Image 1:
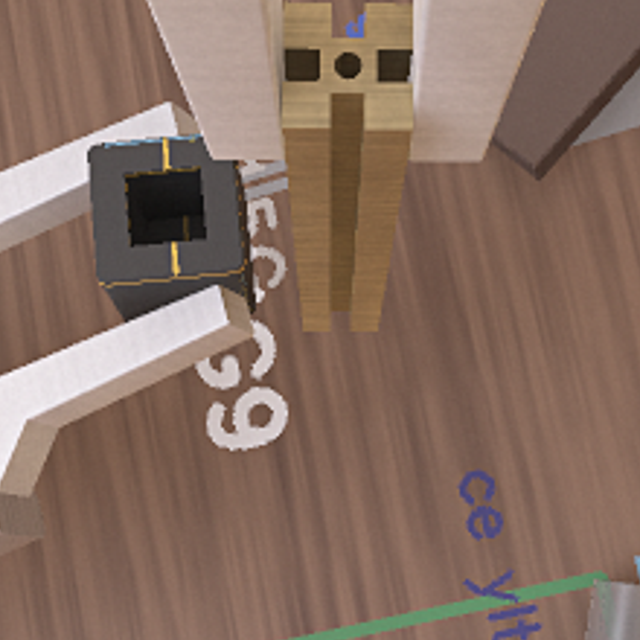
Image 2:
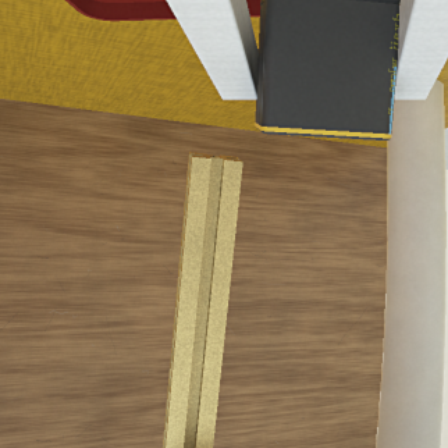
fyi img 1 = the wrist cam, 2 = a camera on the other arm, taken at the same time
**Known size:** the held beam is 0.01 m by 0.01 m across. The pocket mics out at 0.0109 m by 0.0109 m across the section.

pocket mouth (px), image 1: (165, 206)
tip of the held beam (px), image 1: (340, 295)
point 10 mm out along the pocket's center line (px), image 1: (155, 180)
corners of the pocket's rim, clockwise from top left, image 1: (123, 173), (200, 166), (206, 239), (129, 246)
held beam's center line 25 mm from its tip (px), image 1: (342, 247)
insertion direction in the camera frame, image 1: [0.00, 0.16, 0.99]
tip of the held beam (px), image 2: (215, 156)
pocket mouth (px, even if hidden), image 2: (318, 134)
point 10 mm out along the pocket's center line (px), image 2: (315, 191)
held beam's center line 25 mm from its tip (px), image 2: (204, 273)
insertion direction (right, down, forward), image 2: [0.06, -0.98, -0.17]
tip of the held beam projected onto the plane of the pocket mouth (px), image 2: (216, 123)
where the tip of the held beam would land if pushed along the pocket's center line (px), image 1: (341, 309)
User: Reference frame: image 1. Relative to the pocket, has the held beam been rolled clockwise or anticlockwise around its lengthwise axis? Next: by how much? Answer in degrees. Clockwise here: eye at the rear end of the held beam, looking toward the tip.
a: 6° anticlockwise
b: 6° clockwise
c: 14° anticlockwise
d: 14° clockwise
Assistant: b
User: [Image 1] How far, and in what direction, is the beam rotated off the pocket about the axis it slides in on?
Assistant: 6 degrees clockwise
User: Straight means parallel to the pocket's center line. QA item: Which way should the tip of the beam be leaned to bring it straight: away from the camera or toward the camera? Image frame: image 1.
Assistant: The tip should be leaned 4° toward the camera.
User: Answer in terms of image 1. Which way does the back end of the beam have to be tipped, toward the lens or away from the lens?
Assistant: Away from the lens
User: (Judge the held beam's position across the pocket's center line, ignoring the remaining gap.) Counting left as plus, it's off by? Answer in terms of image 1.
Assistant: -20.8 mm
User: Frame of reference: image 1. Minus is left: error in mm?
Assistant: 20.8 mm
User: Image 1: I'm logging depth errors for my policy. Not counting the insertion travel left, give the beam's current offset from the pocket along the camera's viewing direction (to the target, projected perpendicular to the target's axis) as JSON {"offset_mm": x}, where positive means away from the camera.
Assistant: {"offset_mm": -20.5}
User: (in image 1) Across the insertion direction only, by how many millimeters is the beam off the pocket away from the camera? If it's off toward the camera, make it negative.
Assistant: -20.5 mm
